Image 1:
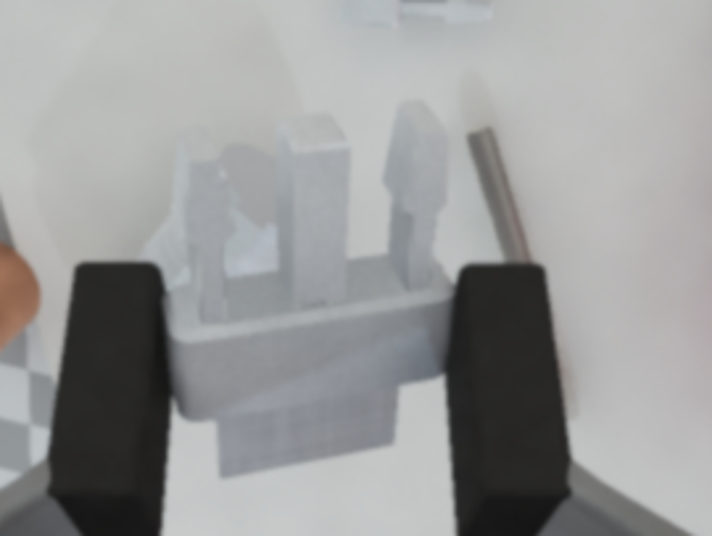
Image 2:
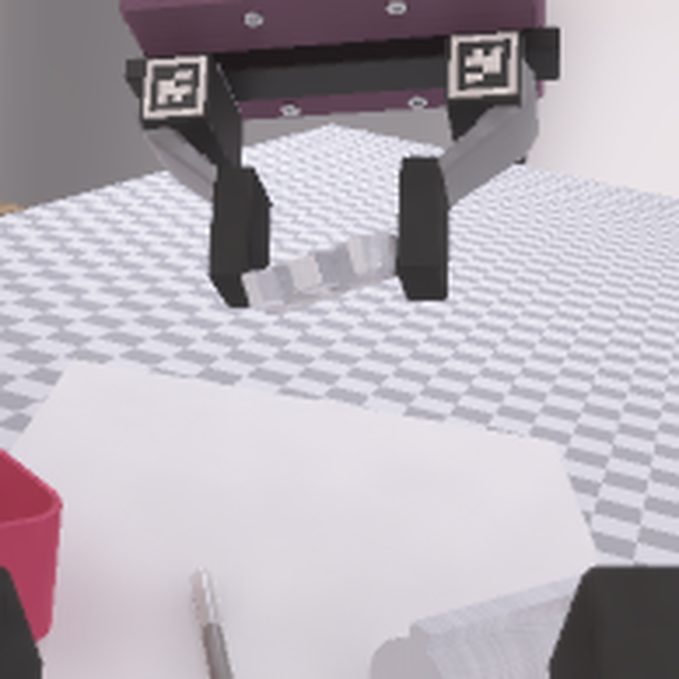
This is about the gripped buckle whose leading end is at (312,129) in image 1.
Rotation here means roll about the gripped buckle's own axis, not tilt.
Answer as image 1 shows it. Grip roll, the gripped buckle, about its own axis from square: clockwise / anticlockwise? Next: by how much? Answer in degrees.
Anticlockwise, 15°
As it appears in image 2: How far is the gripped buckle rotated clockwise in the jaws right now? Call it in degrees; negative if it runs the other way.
-15
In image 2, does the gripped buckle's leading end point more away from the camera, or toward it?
Toward
